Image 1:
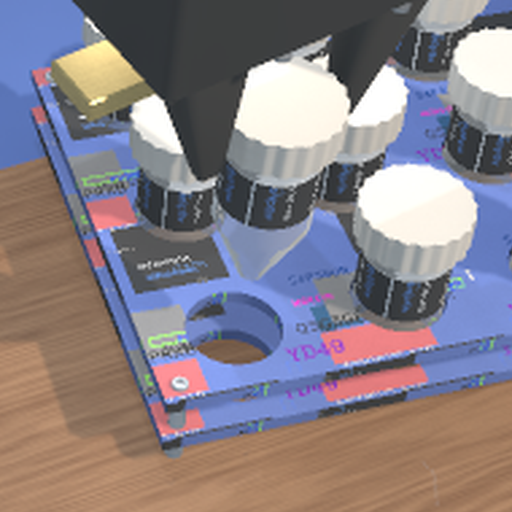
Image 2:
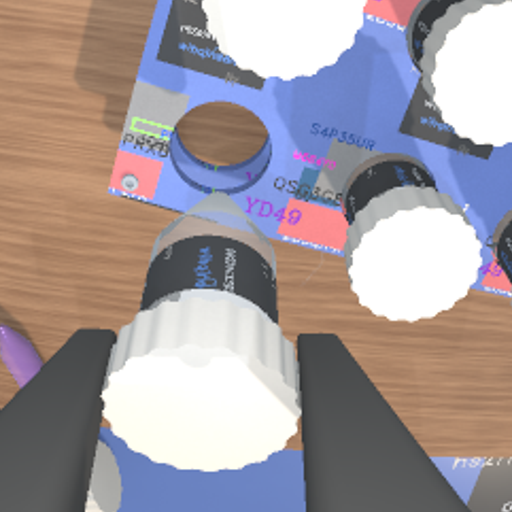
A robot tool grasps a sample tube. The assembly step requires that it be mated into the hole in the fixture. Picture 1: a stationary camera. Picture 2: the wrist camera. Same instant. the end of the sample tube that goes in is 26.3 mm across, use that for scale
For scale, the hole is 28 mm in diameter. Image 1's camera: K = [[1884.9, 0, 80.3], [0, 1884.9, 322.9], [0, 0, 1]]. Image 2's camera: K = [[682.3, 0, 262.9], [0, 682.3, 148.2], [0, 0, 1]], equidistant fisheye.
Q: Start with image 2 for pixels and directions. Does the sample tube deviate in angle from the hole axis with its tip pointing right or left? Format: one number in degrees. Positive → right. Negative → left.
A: 0.2
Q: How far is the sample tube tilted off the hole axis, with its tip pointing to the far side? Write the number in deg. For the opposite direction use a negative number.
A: -4.6
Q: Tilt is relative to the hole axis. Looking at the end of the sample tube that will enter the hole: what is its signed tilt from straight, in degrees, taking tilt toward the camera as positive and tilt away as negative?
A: 4.6°
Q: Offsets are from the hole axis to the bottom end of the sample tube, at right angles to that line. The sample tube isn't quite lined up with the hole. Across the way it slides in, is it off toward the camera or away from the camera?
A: away
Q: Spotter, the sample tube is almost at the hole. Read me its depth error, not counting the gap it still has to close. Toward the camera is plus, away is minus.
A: -3 mm
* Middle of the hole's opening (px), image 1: [234, 327]
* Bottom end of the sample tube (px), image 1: [250, 271]
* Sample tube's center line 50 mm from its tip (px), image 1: [275, 143]
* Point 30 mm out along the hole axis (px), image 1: [243, 252]
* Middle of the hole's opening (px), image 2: [220, 149]
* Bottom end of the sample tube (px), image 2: [218, 203]
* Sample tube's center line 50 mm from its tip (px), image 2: [205, 350]
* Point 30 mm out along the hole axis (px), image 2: [215, 200]
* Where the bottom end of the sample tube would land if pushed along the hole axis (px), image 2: [222, 160]
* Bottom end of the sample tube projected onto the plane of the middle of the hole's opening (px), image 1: [242, 334]
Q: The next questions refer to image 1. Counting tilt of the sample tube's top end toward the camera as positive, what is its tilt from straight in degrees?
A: 3.8°
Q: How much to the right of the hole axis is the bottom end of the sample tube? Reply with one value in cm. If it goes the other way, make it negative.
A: 0.2
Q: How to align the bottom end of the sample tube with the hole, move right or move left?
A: Left
